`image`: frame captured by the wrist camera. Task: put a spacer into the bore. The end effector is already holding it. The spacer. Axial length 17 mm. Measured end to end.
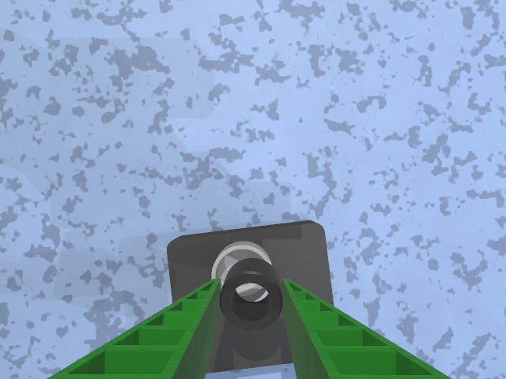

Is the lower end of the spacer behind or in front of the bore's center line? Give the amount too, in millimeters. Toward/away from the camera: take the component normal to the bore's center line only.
in front, 0.5 mm
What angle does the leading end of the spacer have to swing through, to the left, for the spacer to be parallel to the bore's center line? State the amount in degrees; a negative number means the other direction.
+3
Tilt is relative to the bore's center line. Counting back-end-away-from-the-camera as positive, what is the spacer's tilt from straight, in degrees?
7 degrees
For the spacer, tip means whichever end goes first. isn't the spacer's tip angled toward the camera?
yes
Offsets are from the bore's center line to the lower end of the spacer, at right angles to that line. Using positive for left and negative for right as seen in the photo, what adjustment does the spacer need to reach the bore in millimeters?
+5.8 mm
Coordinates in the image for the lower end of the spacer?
x=252, y=284
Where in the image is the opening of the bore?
x=242, y=276
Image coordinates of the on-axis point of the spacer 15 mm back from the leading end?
x=251, y=299
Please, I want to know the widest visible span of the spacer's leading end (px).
56 px
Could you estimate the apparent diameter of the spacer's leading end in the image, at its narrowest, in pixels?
53 px
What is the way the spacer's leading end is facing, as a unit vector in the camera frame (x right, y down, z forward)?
[0.05, -0.11, 0.99]
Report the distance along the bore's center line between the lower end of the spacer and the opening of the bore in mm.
15.0 mm
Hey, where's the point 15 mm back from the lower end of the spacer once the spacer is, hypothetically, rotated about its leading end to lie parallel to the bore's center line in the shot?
x=252, y=295
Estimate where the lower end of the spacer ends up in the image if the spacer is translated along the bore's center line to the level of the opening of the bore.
x=252, y=275
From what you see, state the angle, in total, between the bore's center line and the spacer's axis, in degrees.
8°
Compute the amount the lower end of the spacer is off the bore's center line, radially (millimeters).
5.8 mm
